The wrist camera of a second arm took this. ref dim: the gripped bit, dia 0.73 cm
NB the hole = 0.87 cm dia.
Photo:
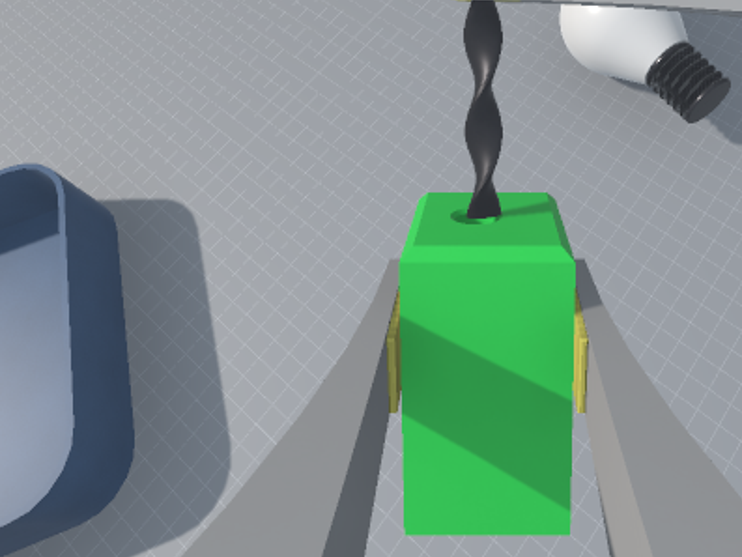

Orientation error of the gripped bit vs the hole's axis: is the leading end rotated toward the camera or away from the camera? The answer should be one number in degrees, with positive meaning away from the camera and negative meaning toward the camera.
3
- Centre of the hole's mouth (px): [476, 215]
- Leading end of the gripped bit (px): [483, 215]
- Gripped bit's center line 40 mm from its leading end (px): [482, 8]
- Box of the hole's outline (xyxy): [454, 208, 498, 223]
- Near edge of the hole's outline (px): [476, 223]
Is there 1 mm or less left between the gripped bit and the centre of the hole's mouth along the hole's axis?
Yes
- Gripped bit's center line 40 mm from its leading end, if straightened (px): [483, 8]
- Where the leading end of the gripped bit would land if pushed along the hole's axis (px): [483, 216]
